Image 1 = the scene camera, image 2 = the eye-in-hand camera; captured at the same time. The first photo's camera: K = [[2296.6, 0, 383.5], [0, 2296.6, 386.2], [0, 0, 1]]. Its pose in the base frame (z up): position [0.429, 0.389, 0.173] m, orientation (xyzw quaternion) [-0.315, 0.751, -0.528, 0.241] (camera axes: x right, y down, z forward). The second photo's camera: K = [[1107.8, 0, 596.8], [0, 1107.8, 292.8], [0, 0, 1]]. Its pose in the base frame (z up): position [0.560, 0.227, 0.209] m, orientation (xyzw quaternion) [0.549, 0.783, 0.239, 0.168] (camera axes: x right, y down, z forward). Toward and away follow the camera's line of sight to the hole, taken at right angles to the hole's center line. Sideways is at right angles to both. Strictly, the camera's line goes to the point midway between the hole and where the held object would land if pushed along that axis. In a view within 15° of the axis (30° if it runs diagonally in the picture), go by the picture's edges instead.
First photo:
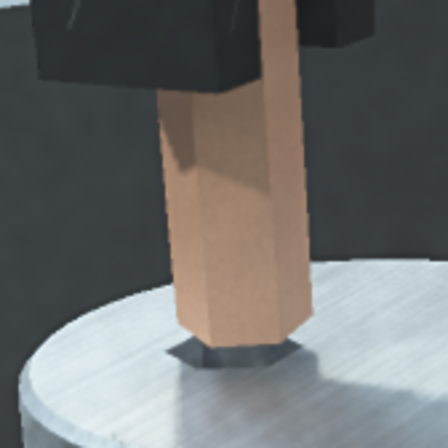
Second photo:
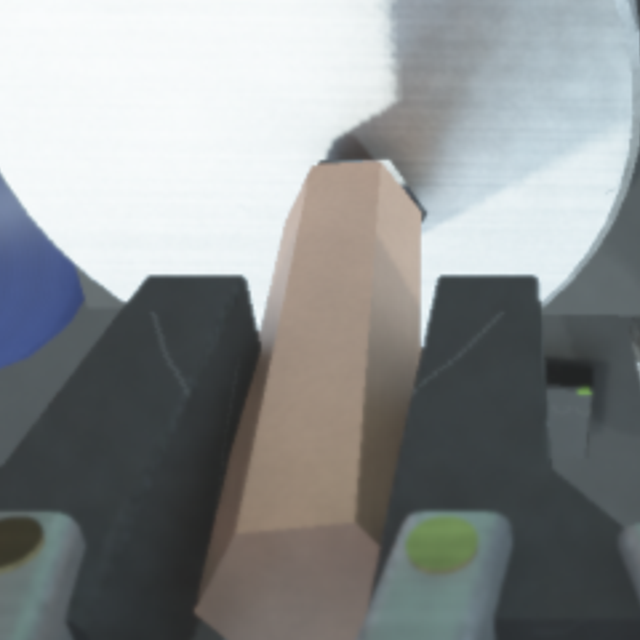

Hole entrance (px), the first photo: [234, 348]
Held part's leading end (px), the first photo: [245, 319]
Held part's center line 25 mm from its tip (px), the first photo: [230, 123]
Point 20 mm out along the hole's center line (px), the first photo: [225, 187]
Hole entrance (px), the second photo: [360, 212]
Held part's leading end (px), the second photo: [353, 216]
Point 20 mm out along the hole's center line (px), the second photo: [328, 302]
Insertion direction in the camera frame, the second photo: [0.00, -0.56, 0.83]
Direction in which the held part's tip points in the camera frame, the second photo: [-0.14, -0.50, 0.85]
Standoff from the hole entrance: 4.0 mm
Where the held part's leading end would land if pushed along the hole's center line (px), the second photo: [359, 200]
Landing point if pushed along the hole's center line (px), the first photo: [246, 350]
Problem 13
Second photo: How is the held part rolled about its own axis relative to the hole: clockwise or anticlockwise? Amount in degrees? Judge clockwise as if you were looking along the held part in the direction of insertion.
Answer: Anticlockwise, 1.0 deg
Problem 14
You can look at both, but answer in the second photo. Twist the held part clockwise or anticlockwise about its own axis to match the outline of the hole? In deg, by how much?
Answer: Clockwise, 1.0 deg
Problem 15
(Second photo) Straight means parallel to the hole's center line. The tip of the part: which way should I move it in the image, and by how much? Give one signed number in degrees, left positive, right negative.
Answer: -5.9°
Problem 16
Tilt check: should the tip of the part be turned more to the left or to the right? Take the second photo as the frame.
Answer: right
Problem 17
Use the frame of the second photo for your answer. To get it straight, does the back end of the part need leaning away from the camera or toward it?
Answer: Away from the camera
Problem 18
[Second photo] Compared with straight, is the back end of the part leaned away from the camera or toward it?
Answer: Toward the camera
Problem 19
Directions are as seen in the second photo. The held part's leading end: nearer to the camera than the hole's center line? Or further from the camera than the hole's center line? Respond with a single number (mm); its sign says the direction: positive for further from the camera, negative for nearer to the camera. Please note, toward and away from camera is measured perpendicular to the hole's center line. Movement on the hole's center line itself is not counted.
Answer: -1.6
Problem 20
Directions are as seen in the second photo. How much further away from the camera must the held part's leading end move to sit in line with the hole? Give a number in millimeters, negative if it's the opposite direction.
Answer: 1.6
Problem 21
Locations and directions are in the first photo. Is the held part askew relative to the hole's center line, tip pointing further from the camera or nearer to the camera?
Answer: Further
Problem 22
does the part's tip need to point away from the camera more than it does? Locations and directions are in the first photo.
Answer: no
